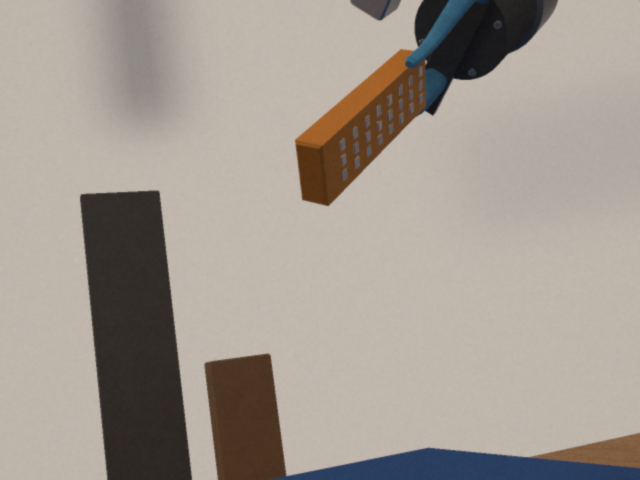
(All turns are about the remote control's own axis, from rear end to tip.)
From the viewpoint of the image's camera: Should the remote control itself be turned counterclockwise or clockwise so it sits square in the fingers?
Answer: clockwise
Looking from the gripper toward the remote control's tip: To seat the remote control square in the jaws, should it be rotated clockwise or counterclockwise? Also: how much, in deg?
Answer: 25.2° counterclockwise
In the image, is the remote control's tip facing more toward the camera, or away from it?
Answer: toward
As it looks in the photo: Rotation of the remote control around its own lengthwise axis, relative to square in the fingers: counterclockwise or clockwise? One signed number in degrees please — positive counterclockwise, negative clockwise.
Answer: 25.2
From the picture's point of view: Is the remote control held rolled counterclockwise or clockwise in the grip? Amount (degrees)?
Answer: 25.2° counterclockwise
